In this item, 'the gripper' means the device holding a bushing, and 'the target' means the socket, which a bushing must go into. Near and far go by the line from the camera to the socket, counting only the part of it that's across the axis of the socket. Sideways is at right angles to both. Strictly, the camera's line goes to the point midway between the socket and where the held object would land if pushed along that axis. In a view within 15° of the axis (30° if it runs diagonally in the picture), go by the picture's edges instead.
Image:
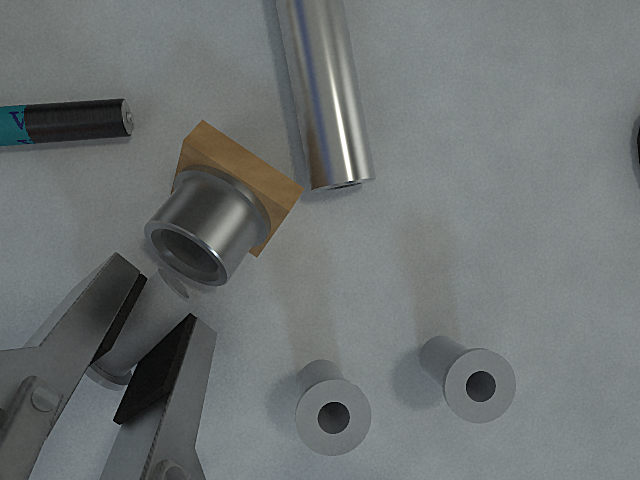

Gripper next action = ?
Swing the bushing's tail end 10° right and 31° toward the camera, pivoting on its tip. Move the bushing 3 mm left and 11 mm toward the camera. Then slide it straight in.
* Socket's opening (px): [185, 256]
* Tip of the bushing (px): [178, 287]
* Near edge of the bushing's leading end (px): [172, 290]
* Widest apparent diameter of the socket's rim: 68 px
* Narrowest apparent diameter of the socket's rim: 26 px
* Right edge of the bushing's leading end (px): [197, 305]
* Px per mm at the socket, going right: 4.1
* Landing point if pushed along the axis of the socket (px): [186, 275]
